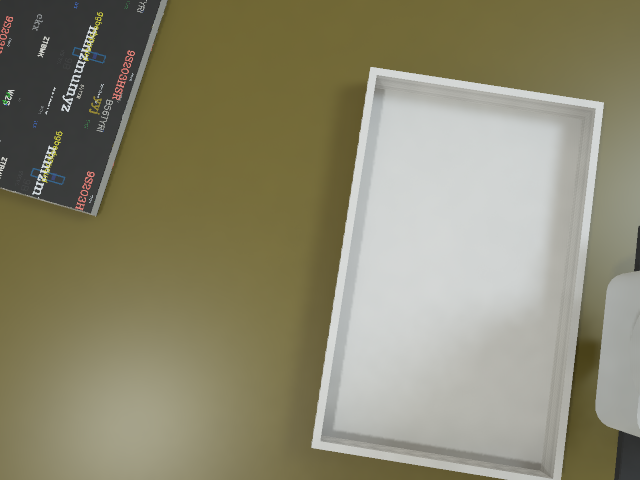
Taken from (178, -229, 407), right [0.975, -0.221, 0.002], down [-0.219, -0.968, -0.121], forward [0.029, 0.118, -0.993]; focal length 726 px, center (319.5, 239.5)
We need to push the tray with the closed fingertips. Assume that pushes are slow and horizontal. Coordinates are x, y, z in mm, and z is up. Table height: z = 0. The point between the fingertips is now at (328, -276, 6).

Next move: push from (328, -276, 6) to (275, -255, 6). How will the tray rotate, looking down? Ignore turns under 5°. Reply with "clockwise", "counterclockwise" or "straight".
clockwise
